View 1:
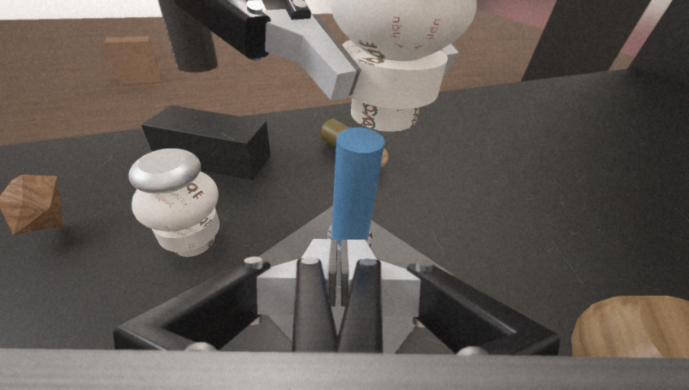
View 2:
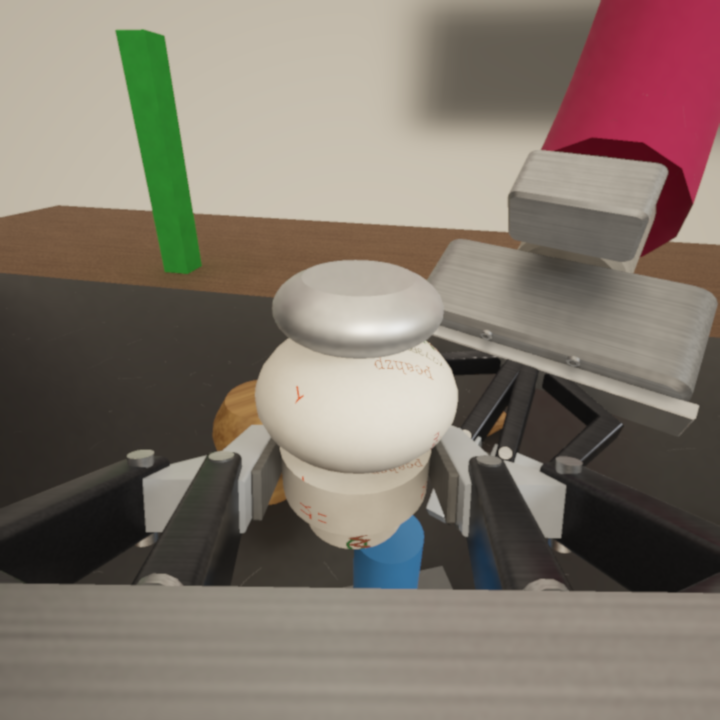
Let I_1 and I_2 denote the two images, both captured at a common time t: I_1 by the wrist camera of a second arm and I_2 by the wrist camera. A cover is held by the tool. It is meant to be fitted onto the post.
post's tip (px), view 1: x=360, y=139
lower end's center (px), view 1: x=383, y=115
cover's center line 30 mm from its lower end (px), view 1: x=397, y=31
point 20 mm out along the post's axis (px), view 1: x=366, y=90
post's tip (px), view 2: x=388, y=532
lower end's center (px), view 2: x=354, y=508
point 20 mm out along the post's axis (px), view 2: x=392, y=478
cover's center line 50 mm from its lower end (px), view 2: x=357, y=340
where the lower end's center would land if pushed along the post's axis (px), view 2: x=354, y=530
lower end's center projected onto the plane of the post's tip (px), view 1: x=380, y=134
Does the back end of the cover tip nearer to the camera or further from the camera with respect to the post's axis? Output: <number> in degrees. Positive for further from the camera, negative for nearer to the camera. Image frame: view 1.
0
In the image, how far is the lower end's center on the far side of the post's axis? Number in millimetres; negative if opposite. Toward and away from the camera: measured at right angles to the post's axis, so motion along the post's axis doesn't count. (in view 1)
5.8
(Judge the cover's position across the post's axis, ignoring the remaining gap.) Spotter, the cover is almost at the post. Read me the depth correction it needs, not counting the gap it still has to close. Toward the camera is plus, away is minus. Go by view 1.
+5.8 mm
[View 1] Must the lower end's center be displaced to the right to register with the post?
no
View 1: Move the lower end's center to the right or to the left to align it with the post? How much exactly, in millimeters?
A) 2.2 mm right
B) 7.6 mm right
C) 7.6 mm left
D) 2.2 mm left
C
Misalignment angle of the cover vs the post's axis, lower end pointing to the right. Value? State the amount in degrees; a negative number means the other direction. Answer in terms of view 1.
0
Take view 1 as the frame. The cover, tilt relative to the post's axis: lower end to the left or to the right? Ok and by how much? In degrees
0 degrees
